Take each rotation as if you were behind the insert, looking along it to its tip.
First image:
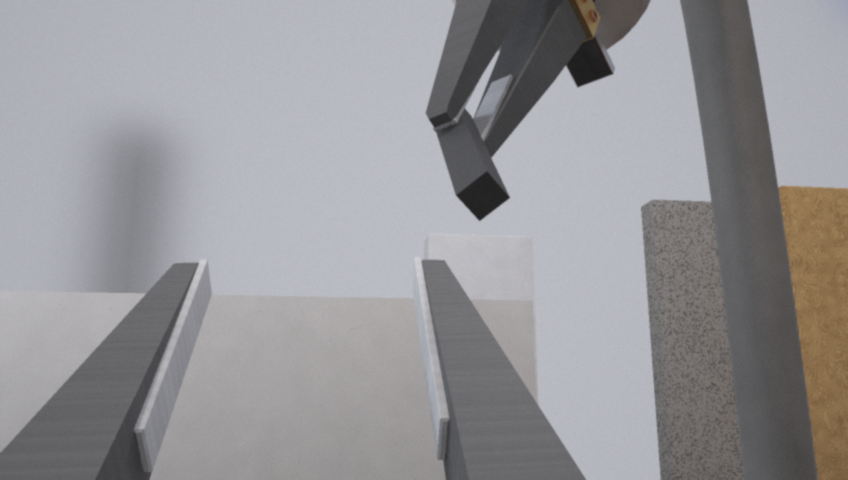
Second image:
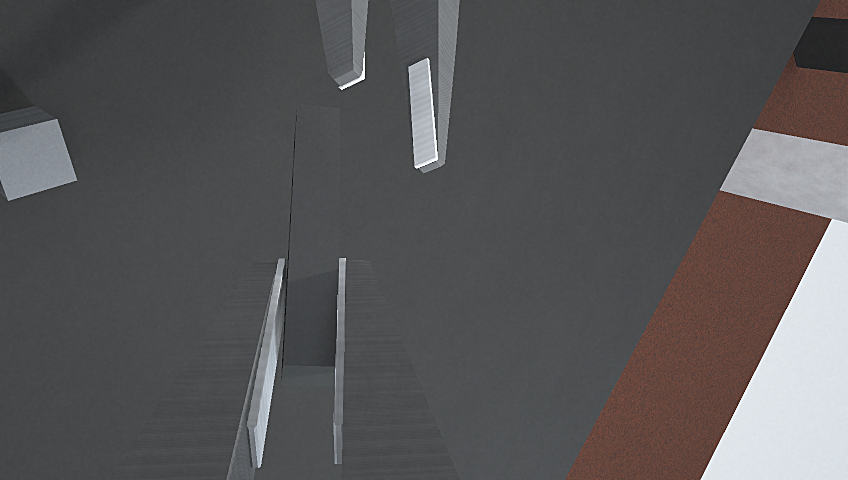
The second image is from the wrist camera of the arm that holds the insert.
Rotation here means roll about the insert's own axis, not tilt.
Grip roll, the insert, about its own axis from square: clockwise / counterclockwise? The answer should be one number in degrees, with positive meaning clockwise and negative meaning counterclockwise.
8
